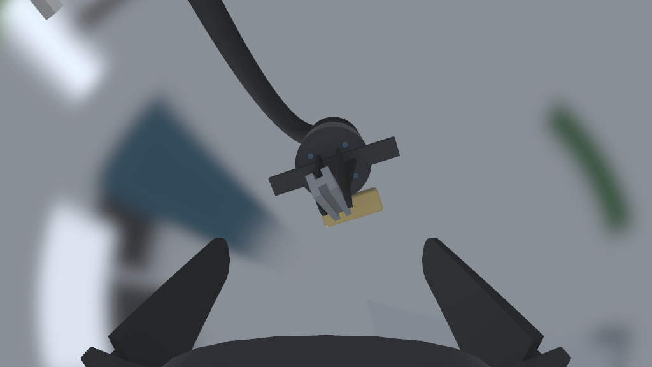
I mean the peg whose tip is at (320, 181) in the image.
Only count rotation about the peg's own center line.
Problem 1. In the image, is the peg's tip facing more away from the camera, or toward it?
toward

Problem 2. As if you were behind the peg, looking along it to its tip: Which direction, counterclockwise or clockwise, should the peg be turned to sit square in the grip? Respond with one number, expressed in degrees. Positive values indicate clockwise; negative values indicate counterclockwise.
-7.6
